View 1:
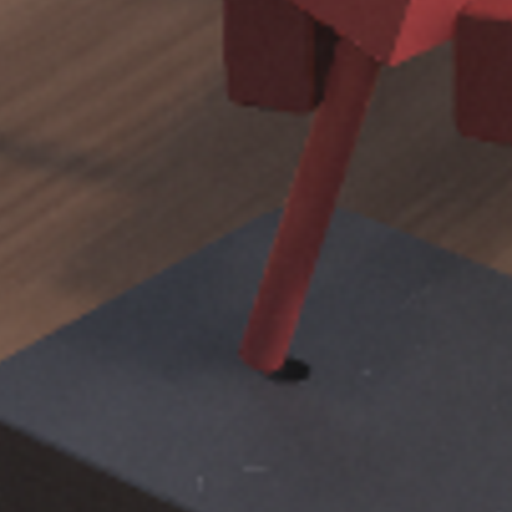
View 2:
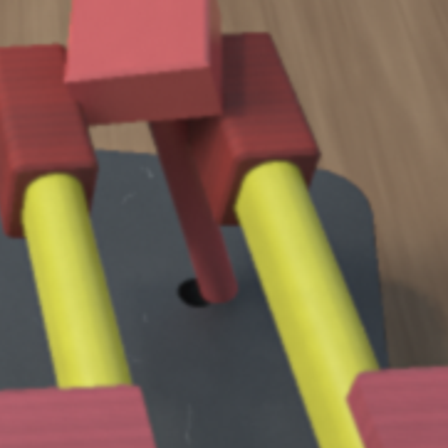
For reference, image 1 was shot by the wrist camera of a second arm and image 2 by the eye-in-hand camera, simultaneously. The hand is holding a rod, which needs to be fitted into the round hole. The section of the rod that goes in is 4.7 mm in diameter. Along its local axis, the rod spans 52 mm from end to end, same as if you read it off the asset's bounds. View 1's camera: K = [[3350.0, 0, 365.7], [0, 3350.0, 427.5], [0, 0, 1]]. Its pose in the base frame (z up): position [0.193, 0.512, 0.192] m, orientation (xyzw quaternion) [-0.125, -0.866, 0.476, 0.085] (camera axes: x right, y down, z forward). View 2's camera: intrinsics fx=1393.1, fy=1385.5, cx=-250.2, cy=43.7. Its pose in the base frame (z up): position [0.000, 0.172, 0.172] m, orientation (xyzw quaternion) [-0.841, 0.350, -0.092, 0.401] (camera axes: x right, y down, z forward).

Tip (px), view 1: (261, 356)
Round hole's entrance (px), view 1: (286, 370)
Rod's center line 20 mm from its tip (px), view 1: (312, 201)
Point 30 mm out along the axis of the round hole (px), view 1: (291, 106)
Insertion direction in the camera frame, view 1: [-0.03, 0.85, 0.53]
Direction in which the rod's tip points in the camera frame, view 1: [-0.27, 0.75, 0.60]
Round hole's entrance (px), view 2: (196, 293)
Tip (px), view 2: (219, 288)
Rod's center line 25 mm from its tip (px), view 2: (183, 172)
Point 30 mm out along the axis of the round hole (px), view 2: (217, 140)
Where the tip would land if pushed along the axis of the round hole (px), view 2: (218, 292)
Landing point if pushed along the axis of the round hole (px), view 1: (261, 363)
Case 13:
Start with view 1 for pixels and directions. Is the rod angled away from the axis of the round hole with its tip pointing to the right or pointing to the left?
Left
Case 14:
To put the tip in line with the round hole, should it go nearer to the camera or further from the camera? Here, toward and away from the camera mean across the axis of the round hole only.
Nearer
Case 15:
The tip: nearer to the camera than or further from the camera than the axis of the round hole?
Further
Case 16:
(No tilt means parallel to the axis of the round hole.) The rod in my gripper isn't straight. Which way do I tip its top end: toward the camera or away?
Away from the camera.
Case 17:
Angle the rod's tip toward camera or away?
toward
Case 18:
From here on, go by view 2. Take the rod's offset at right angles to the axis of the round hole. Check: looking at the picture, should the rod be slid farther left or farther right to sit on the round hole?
Farther left
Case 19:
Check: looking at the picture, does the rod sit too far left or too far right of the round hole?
Too far right
